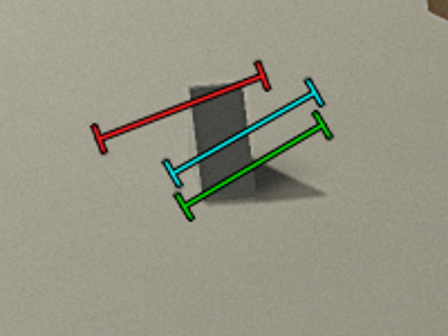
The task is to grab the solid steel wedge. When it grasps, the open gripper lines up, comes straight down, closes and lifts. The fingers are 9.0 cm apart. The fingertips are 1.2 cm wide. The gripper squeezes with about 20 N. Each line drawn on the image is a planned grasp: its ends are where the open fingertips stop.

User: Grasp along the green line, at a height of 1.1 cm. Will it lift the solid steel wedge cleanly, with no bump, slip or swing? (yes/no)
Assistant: no
